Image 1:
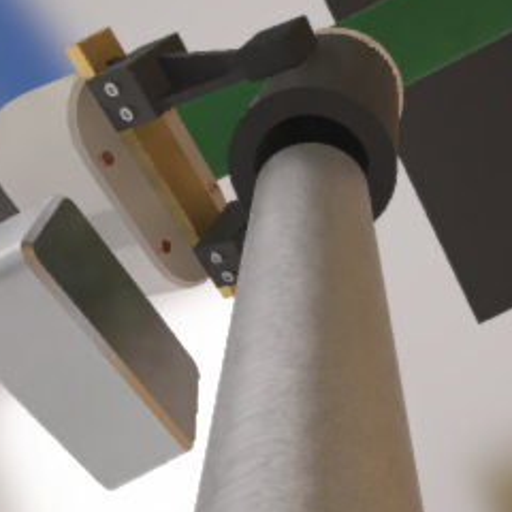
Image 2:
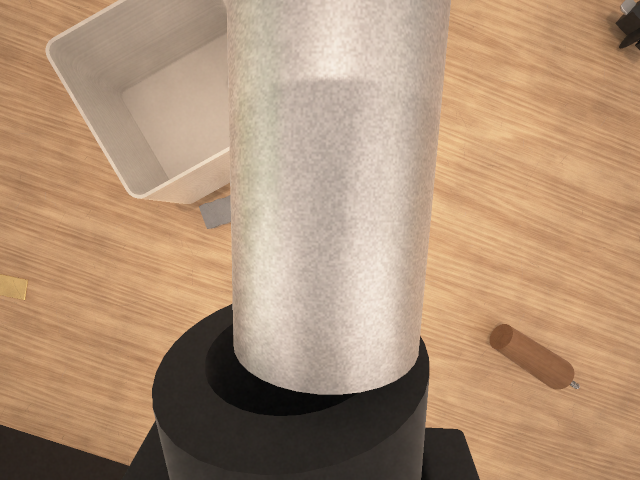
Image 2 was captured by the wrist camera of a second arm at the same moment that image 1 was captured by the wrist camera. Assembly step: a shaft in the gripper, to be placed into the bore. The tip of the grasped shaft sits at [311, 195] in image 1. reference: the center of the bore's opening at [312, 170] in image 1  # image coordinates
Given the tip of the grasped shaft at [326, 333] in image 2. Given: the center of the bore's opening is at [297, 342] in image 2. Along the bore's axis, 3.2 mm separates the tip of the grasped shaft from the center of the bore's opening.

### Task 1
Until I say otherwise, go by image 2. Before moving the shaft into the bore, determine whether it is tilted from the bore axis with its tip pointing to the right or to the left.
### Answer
left

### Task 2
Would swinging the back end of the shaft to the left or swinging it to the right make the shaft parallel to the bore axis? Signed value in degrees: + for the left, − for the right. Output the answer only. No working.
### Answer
4.1

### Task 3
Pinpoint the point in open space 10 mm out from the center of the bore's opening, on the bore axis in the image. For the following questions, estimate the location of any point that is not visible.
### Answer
[293, 290]

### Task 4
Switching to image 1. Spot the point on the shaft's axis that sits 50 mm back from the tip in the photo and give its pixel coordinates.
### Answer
[310, 317]

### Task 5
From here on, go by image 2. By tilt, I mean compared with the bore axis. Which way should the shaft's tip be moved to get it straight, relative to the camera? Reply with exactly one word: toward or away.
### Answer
away

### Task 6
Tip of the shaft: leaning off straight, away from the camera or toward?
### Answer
Toward

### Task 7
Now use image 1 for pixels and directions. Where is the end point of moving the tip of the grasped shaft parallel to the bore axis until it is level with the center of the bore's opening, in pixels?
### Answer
[313, 190]

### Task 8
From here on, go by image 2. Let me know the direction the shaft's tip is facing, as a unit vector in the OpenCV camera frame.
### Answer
[-0.03, 0.99, 0.16]

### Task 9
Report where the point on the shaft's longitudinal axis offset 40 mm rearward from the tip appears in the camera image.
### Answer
[336, 69]

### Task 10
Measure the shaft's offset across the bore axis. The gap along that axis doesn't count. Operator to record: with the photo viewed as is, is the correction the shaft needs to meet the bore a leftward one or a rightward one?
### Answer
Leftward

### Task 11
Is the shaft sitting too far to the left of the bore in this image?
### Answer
No

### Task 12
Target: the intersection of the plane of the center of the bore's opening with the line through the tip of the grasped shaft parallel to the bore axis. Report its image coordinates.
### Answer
[327, 350]

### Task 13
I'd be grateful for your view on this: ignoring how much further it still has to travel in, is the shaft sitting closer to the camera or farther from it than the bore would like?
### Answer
closer

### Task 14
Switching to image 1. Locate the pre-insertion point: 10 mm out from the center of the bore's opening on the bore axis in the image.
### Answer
[306, 187]
